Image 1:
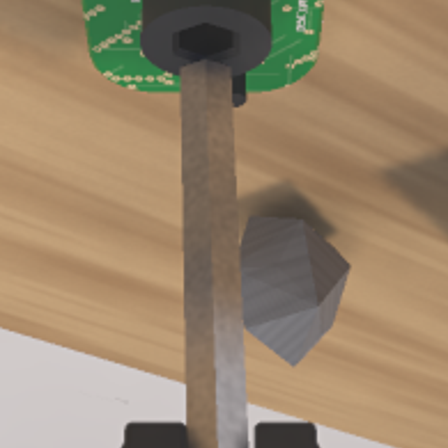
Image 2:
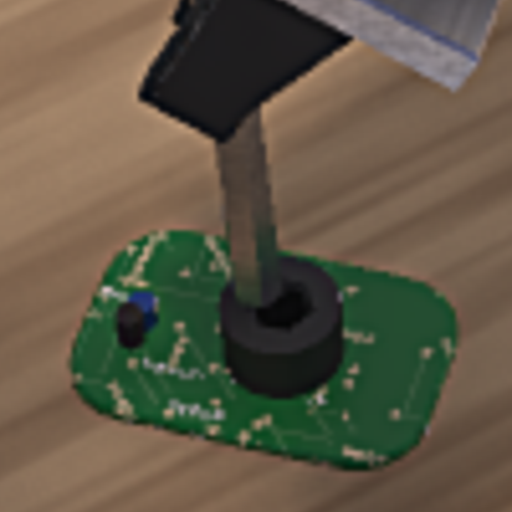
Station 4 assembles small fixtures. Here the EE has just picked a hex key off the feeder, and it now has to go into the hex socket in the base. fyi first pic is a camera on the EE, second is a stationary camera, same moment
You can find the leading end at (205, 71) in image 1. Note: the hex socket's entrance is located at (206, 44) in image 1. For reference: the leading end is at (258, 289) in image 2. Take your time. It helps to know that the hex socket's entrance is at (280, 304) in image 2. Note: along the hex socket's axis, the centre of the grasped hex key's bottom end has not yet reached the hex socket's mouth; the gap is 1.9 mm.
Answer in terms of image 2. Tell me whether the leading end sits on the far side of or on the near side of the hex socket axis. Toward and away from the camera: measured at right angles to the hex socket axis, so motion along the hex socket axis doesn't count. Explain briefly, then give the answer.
Image 2: leading end at (258, 289), hex socket at (280, 304)
Image 1: leading end at (205, 71), hex socket at (206, 44)
Let g be the gap along the axis, d the offset away from image 2's camera, and s the offset to the right in image 2
s ≈ -2.4 mm
In image 2 it looks 2.0 mm out along the axis: 0.62 g + 0.78 d = 2.0
In image 1 it looks -0.1 mm across the axis (right is positive): -0.92 d - 0.39 s = -0.1
Solving: g = 1.8 mm, d = 1.1 mm
Answer: far side

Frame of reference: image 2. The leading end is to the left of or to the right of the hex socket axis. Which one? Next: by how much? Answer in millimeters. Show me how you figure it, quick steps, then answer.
Leading end at (258, 289), hex socket at (280, 304)
Gap along the axis ≈ 1.9 mm
Pushed straight in, it lands at (259, 299)
Its miss has a component of 20.4 px left
Scale that way ≈ 8.62 px/mm
Offset = 20.4 / 8.62 = 2.4 mm
Answer: left, 2.4 mm

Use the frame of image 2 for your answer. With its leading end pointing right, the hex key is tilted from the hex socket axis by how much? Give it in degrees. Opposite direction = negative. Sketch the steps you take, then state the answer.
Leading end at (258, 289)
20 mm back along its center line: (244, 182)
If it were straight, that would be at (248, 178)
The difference has a component of 4.5 px left
At about 8.87 px/mm, that's 4.5 / 8.87 = 0.5 mm
Its tail end leans asin(0.5 / 20) = 1° that way, so its leading end points right
Answer: 1

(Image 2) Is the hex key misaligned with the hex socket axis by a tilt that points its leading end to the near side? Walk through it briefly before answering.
Leading end at (258, 289)
20 mm back along its center line: (244, 182)
If it were straight, that would be at (248, 178)
The difference has a component of 3.8 px to the near side
At about 6.82 px/mm, that's 3.8 / 6.82 = 0.6 mm
Its tail end leans asin(0.6 / 20) = 2° that way, so its leading end points to the far side
Answer: no
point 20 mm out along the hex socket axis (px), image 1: (204, 213)
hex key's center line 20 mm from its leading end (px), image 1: (211, 244)
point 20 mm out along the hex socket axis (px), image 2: (270, 194)
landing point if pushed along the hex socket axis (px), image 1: (205, 57)
